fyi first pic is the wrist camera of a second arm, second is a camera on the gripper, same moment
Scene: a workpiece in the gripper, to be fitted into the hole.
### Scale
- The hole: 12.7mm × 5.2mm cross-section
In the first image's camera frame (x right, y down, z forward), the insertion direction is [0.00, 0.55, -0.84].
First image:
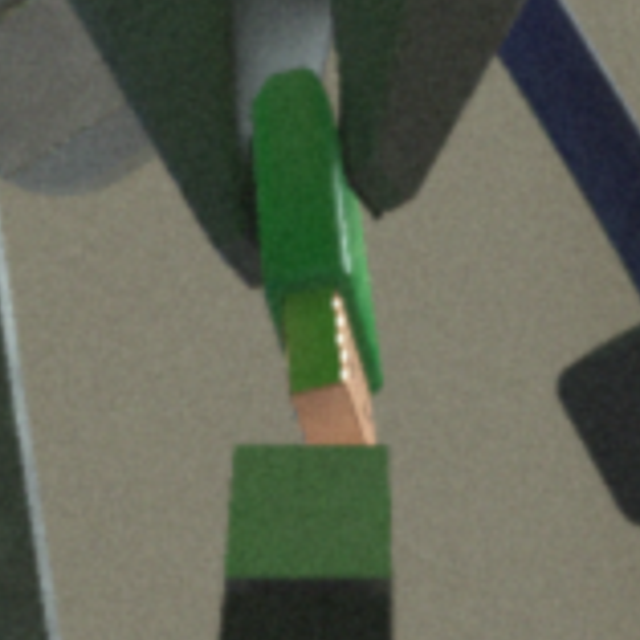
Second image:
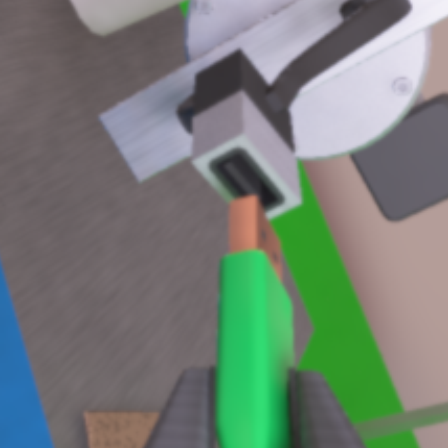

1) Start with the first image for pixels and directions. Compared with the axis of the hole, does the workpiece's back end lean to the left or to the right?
left
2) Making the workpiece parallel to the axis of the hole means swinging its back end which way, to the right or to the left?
right
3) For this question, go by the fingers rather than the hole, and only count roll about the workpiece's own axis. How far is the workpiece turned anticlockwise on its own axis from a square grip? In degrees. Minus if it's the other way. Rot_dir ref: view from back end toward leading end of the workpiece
+21
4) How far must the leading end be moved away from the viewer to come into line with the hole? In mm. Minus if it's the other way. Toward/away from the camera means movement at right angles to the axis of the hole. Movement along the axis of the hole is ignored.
-1
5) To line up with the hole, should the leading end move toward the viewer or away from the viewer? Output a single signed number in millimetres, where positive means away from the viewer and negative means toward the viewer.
-1
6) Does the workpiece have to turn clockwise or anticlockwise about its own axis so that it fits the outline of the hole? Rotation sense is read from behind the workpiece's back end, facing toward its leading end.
anticlockwise
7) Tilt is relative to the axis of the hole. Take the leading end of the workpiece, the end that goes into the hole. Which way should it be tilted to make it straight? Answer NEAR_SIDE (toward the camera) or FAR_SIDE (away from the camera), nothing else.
NEAR_SIDE
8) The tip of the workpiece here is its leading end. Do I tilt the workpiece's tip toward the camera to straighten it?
Yes.
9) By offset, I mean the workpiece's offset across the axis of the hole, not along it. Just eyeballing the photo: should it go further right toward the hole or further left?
It should go further left.
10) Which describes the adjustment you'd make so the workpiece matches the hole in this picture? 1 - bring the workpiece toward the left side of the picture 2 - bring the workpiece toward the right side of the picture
1
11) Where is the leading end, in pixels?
(335, 446)
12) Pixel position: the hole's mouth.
(312, 543)
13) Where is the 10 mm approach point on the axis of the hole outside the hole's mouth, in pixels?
(315, 453)
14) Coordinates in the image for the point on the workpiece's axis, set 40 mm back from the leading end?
(304, 148)
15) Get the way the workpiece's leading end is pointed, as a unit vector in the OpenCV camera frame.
[0.08, 0.60, -0.79]
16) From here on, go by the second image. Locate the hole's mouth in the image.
(247, 182)
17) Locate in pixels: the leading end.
(255, 221)
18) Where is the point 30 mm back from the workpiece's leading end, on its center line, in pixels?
(256, 385)
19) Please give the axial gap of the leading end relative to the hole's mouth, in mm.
12 mm
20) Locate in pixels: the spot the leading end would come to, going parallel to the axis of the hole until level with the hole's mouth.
(252, 176)
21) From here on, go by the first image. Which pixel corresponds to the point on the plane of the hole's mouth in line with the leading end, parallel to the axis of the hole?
(334, 549)
